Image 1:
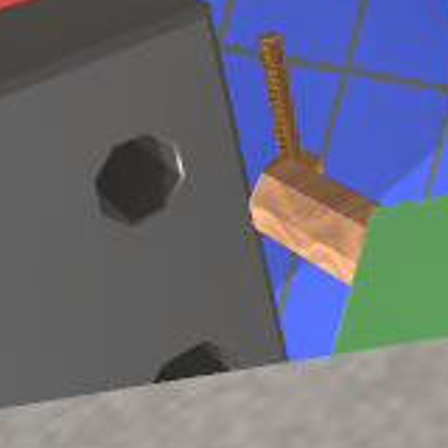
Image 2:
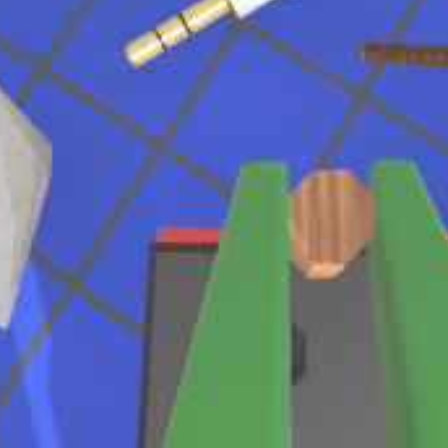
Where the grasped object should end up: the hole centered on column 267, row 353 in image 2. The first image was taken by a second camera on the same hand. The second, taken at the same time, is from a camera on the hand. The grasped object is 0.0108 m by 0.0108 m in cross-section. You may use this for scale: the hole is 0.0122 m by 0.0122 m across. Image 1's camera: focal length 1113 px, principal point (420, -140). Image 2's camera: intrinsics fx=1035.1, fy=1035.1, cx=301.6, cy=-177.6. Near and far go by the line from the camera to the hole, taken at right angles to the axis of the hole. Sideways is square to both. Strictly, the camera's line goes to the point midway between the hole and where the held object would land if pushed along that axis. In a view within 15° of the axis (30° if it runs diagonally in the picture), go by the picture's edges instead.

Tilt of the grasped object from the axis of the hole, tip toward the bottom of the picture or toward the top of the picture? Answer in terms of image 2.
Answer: Down
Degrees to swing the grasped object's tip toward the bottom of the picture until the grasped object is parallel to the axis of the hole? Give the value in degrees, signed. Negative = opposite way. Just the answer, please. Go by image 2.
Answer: -4
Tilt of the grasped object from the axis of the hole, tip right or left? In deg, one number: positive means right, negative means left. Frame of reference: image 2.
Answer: -1
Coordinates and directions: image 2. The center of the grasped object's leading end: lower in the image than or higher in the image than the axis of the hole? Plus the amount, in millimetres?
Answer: Higher, 17.3 mm
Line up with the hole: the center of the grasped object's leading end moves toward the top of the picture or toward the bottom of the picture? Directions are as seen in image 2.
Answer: Down
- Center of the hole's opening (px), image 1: (140, 179)
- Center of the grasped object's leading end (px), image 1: (281, 196)
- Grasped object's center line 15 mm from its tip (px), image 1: (341, 230)
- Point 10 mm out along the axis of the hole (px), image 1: (169, 202)
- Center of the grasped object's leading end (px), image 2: (319, 241)
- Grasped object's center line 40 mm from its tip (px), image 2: (329, 219)
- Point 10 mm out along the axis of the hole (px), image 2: (266, 359)
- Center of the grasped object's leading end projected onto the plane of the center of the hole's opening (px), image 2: (318, 241)
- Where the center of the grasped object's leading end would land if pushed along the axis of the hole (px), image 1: (255, 179)
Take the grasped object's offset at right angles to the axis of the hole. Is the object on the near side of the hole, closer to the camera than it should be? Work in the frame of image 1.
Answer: No
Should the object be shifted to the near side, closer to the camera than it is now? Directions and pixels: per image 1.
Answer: Yes
